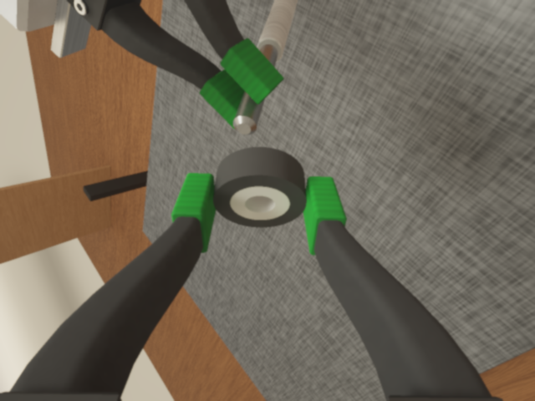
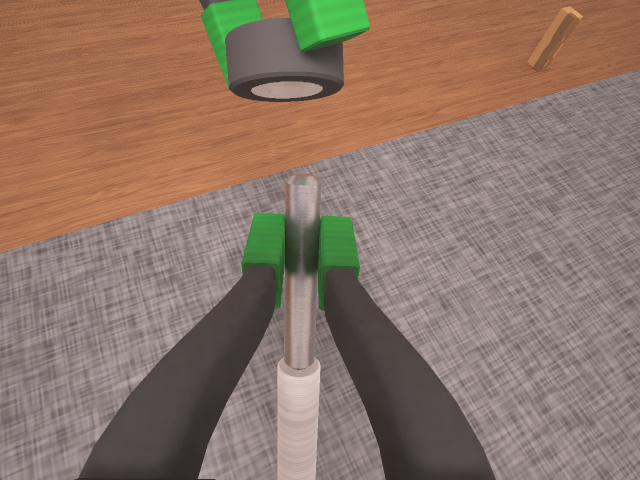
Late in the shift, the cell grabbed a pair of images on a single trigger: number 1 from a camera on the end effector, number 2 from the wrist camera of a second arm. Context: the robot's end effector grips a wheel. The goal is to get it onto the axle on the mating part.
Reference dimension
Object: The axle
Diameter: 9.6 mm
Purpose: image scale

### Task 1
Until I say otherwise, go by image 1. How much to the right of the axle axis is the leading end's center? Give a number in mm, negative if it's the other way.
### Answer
+11.0
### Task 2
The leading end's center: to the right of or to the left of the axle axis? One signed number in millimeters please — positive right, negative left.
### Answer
+11.0
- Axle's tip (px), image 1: (243, 129)
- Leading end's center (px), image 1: (260, 176)
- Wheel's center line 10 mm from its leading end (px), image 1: (260, 199)
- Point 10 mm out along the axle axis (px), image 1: (237, 146)
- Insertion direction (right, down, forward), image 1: [0.17, -0.79, 0.58]
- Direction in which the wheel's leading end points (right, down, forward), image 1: [0.01, -0.82, 0.57]
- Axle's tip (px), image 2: (303, 174)
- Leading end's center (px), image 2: (287, 90)
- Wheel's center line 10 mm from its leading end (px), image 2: (284, 51)
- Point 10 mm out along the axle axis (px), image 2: (304, 135)
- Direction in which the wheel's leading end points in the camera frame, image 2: [0.05, 0.99, 0.17]
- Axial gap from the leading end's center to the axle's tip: 21.2 mm
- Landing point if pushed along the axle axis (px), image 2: (286, 169)
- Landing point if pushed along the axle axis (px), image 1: (270, 135)
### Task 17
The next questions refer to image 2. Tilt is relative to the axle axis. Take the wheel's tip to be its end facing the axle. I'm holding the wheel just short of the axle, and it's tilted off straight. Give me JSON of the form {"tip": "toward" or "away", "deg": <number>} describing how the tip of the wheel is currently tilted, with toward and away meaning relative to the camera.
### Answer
{"tip": "toward", "deg": 9}
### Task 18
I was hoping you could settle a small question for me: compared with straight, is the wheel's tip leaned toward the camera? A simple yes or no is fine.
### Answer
Yes
